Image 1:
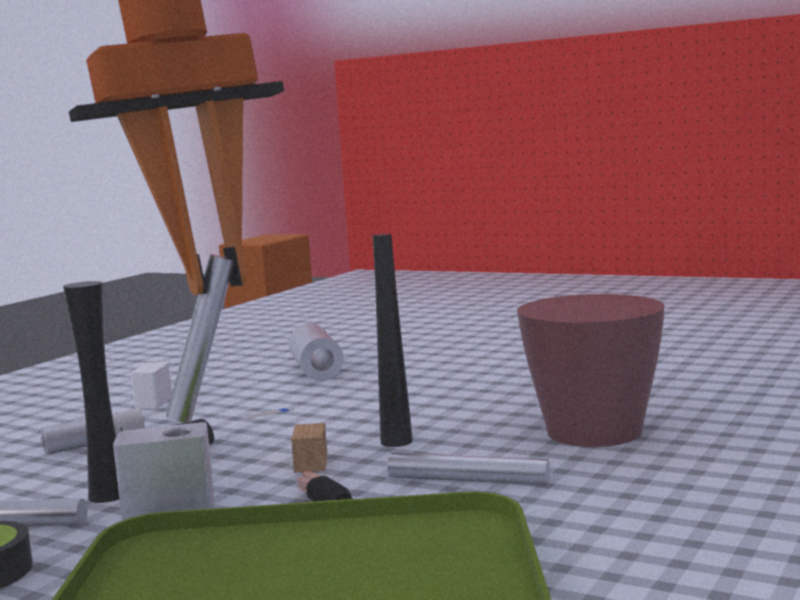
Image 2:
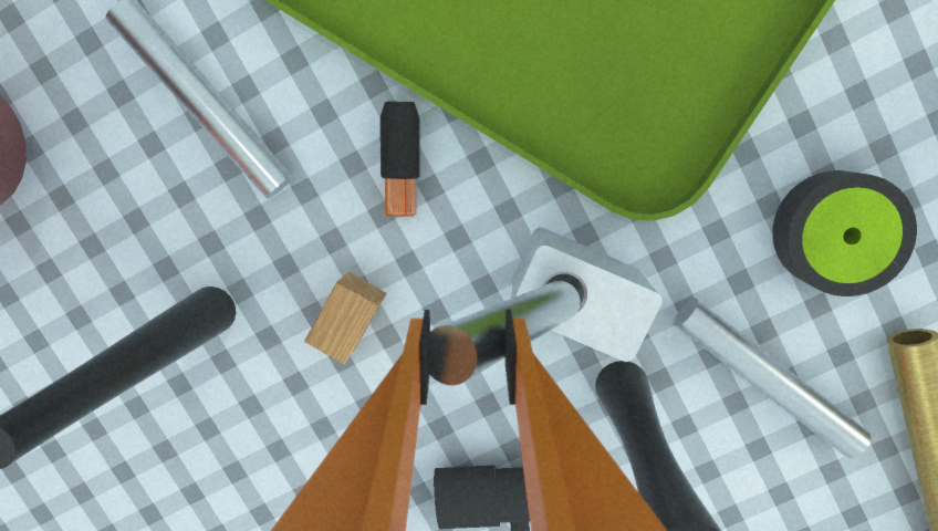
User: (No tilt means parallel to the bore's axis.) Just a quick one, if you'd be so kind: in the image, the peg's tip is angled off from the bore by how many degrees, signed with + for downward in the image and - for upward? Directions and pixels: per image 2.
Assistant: +5°

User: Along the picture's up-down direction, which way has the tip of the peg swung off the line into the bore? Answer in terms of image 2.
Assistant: Downward

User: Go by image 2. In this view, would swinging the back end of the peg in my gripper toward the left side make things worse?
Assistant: Yes

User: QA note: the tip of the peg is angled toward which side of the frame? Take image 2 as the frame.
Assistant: Right

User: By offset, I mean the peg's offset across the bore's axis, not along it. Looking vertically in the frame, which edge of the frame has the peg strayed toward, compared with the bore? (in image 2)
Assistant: The bottom edge

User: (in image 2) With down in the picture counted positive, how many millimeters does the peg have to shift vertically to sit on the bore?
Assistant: -1 mm

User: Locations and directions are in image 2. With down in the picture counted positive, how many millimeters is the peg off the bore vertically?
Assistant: 1 mm

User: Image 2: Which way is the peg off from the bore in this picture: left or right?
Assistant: left
